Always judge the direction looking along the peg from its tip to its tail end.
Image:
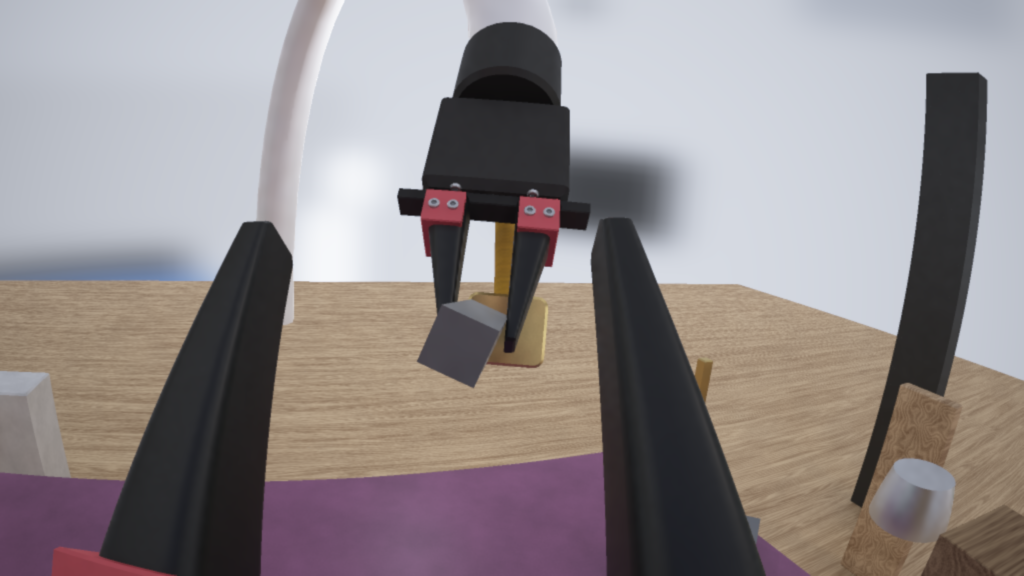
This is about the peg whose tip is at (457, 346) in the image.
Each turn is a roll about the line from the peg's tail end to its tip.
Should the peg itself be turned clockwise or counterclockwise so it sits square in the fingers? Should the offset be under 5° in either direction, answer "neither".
Counterclockwise
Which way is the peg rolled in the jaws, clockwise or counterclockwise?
Clockwise
